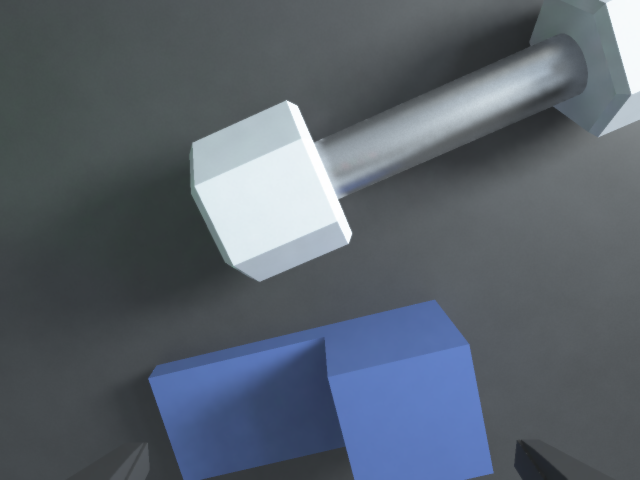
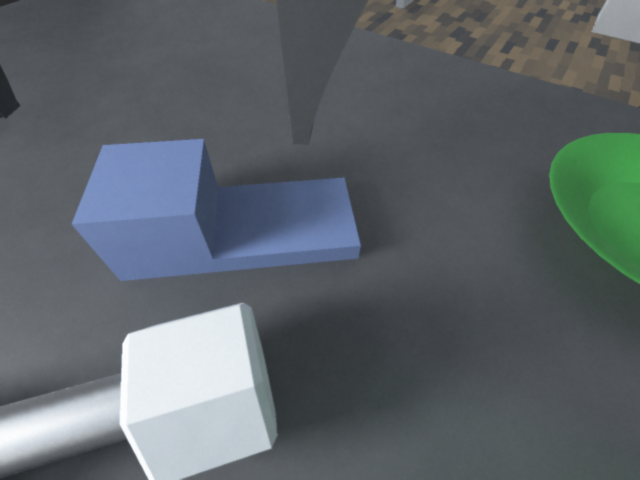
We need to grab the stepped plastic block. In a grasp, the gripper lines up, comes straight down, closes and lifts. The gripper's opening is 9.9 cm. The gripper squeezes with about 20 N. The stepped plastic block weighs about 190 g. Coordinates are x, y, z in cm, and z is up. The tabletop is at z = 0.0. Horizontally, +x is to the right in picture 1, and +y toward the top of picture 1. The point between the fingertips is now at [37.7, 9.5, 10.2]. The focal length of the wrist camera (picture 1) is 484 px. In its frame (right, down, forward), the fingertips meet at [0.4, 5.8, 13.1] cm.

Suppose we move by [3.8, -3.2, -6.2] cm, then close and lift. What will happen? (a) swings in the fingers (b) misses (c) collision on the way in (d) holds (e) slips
d
